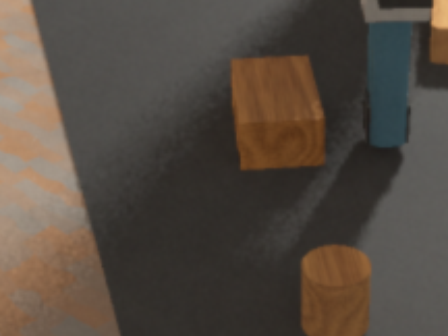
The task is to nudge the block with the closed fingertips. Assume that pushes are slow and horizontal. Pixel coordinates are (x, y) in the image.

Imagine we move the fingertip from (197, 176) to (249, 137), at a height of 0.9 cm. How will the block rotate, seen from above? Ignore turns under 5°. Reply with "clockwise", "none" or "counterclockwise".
counterclockwise
